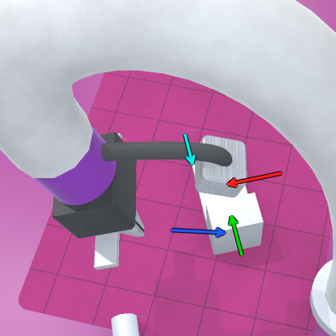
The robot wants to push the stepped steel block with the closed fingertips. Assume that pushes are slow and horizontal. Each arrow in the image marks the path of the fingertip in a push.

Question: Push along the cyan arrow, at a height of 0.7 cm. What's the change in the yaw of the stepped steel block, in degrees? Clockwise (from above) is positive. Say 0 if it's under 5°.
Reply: 0
